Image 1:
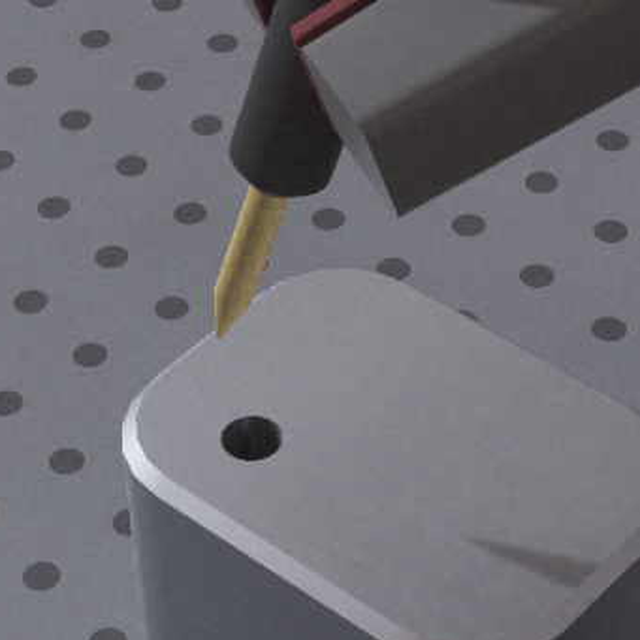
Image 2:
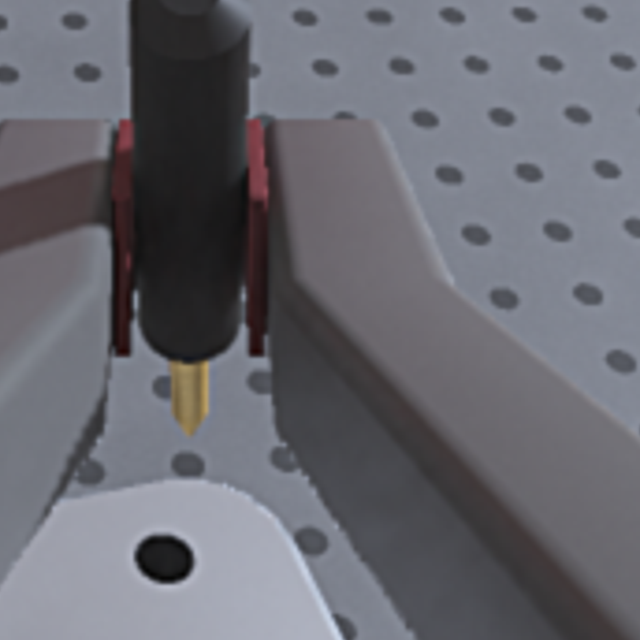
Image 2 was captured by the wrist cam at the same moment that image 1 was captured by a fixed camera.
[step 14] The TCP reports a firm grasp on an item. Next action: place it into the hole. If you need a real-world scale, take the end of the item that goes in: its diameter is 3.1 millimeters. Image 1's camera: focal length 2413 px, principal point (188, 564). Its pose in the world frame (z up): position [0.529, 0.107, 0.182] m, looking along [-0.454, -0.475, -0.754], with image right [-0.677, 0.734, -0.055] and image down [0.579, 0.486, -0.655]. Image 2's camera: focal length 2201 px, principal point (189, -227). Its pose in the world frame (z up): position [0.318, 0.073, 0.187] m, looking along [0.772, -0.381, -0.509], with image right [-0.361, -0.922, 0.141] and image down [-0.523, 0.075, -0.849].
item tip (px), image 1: (218, 336)
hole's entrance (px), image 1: (251, 438)
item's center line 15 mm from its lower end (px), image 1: (267, 196)
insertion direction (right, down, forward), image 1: [0.05, 0.65, 0.75]
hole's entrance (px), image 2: (164, 558)
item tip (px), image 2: (189, 435)
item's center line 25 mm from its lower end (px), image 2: (189, 272)
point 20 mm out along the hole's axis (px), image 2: (198, 390)
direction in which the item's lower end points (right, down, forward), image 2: [0.00, 0.70, 0.72]
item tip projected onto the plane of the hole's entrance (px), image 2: (169, 536)
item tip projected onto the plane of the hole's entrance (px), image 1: (225, 445)
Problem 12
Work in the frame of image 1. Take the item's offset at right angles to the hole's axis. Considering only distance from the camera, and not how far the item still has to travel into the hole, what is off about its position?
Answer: It is too close to the camera
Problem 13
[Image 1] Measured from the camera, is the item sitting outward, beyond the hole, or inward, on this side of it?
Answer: Inward
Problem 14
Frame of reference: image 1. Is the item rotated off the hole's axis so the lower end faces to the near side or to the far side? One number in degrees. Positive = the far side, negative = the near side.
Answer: +1
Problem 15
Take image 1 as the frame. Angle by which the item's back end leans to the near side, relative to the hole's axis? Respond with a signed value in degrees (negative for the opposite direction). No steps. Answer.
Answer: +1
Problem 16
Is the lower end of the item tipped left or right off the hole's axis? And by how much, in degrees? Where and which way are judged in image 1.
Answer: 17 degrees left
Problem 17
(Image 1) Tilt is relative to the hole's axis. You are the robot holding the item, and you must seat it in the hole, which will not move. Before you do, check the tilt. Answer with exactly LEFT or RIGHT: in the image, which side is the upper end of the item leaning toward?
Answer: RIGHT
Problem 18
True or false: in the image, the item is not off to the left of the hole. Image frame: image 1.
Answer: False
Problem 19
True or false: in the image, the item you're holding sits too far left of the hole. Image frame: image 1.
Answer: True
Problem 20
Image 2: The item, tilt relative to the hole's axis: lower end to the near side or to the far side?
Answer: far side
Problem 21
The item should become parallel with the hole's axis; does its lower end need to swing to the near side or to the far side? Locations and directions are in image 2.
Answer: near side
